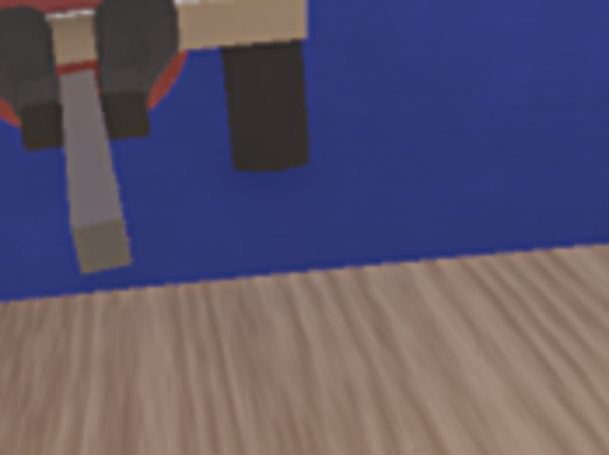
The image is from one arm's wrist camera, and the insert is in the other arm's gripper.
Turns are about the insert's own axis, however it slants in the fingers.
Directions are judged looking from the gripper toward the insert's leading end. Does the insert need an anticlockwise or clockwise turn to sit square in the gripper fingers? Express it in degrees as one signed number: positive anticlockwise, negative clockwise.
5.1
